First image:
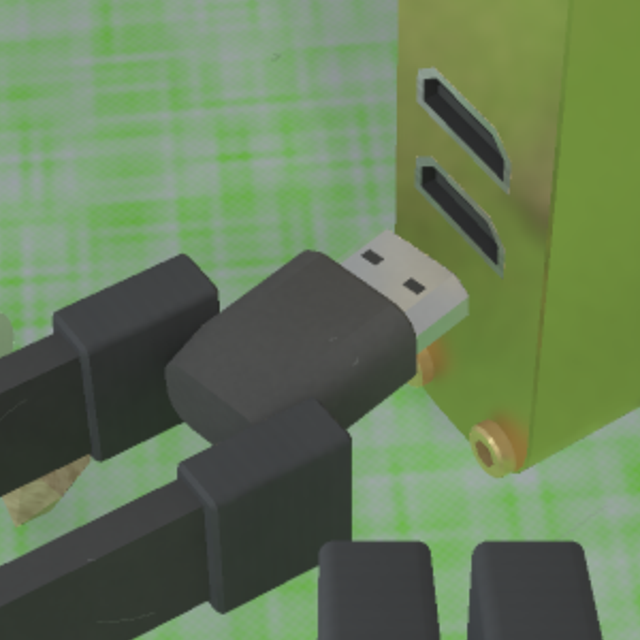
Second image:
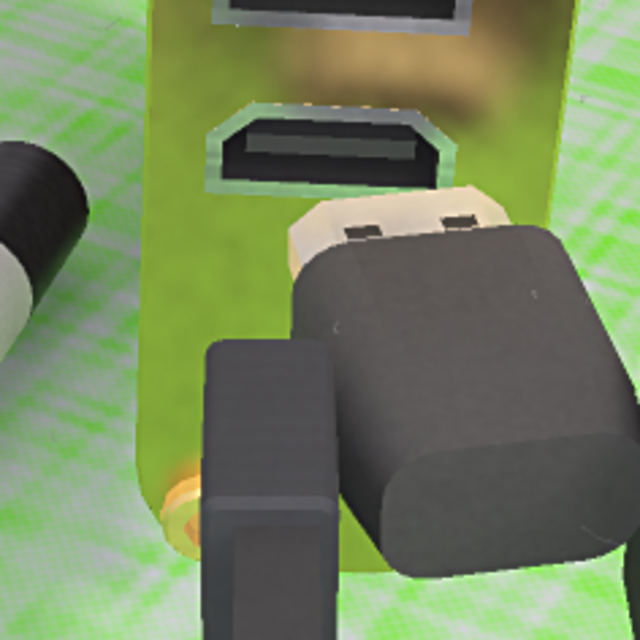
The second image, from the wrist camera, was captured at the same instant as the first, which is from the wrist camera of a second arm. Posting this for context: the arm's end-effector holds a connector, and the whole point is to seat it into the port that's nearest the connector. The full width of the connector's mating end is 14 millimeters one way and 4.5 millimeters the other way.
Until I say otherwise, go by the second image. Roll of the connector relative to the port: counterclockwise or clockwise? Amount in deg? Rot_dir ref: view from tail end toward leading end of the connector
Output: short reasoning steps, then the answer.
Across its leading end, its midline runs from (287, 232) to (501, 210)
Matched to the port, that would run from (287, 227) to (500, 215)
So it's rolled about 3° counterclockwise
Answer: Counterclockwise, 3 degrees

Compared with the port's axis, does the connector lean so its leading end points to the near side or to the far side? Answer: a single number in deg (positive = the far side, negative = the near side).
-1

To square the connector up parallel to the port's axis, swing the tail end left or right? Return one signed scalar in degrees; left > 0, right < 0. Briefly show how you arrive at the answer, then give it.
Leading end at (395, 221)
20 mm back along its center line: (471, 404)
If it were straight, that would be at (407, 404)
The difference has a component of 64.4 px right
At about 17.25 px/mm, that's 64.4 / 17.25 = 3.7 mm
Its tail end leans asin(3.7 / 20) = 11° that way, so its leading end points left
Answer: 11

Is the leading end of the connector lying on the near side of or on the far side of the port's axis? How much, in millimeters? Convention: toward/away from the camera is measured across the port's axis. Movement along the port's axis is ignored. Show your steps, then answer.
The second image: leading end at (395, 221), port at (331, 152)
The first image: leading end at (422, 265), port at (459, 209)
Let g be the gap along the axis, d the offset away from the second image's camera, and s the offset to the right in the second image
s ≈ 3.9 mm
In the second image it looks 4.5 mm out along the axis: 0.51 g + 0.86 d - 0.02 s = 4.5
In the first image it looks 6.0 mm out along the axis: 0.91 g + 0.3 d - 0.29 s = 6.0
Solving: g = 7.6 mm, d = 0.8 mm
Answer: Far side, 0.8 mm
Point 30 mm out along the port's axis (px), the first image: (222, 330)
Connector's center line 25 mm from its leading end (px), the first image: (250, 396)
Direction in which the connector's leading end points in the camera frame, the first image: [0.73, -0.59, 0.34]
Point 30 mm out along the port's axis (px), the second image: (339, 421)
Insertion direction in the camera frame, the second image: [0.00, -0.62, 0.79]
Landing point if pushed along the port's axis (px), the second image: (391, 160)
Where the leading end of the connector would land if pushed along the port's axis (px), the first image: (481, 235)

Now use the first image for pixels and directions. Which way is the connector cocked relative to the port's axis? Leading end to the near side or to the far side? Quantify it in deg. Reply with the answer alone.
Far side, 7 degrees

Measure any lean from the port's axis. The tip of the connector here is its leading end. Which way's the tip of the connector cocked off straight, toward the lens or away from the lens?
Away
